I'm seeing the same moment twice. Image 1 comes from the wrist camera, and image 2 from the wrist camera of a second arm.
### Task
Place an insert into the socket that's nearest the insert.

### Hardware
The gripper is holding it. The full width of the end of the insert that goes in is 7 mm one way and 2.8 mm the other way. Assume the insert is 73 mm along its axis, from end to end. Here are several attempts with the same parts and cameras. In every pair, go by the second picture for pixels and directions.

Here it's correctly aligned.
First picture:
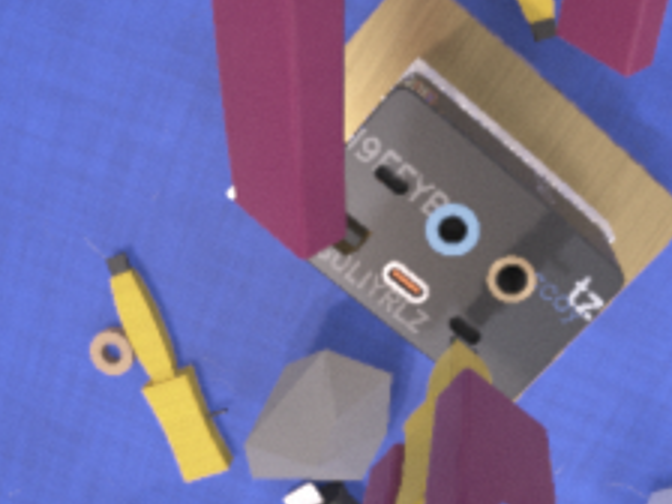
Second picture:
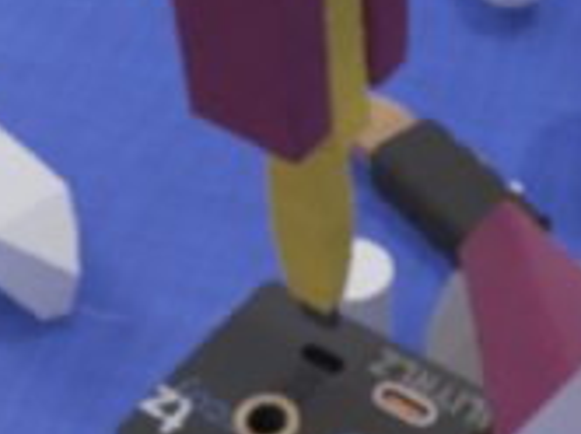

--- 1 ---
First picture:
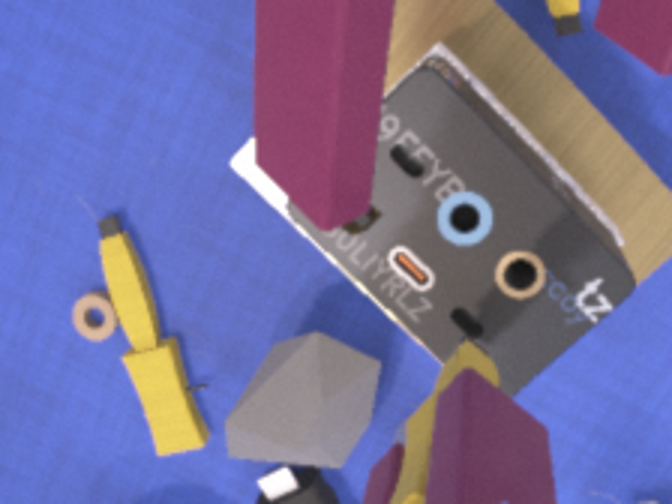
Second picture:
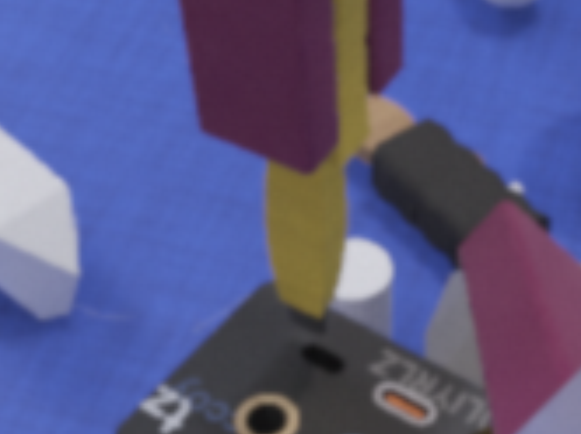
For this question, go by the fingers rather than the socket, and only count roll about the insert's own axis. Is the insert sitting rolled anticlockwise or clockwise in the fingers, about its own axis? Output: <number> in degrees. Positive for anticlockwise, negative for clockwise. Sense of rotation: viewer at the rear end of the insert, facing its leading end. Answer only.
0
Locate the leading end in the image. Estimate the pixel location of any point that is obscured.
(308, 323)
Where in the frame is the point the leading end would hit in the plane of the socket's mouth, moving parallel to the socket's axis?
(310, 343)
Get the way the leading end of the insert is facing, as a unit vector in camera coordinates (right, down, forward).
[-0.08, 0.56, 0.82]
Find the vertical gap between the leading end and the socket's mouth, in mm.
5

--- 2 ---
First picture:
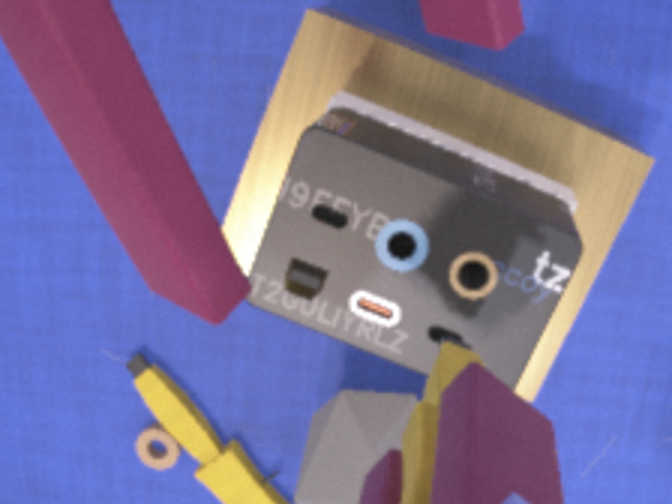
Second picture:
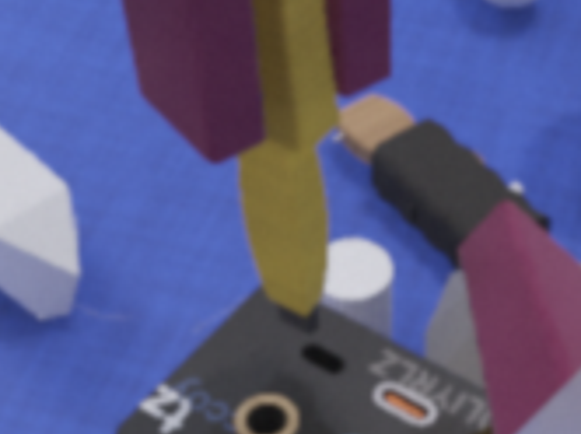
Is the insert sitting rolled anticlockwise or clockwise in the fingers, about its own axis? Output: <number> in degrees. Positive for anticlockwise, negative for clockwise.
18
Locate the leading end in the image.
(298, 321)
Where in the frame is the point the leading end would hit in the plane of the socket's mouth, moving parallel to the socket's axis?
(303, 366)
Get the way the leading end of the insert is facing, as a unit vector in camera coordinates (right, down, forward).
[-0.02, 0.57, 0.82]
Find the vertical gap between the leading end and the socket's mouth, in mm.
11

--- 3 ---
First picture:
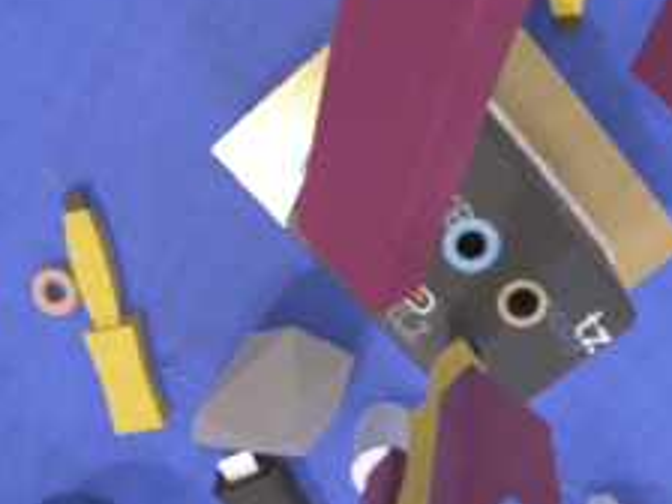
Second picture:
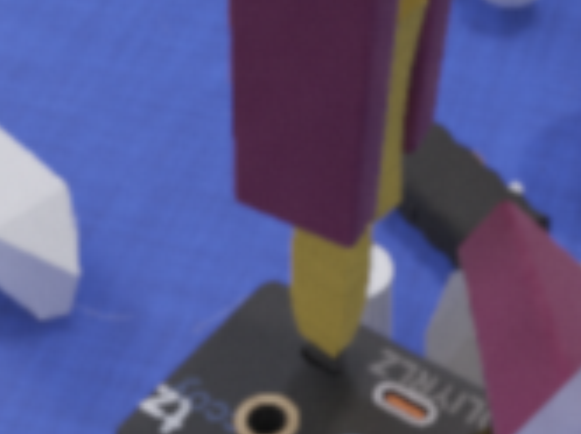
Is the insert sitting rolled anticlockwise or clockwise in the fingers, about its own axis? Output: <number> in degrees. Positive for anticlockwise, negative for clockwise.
-12
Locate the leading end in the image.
(324, 356)
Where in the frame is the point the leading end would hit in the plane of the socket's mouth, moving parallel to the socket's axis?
(325, 359)
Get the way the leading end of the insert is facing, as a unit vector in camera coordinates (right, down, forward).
[-0.12, 0.51, 0.85]
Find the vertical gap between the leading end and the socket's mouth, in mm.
1
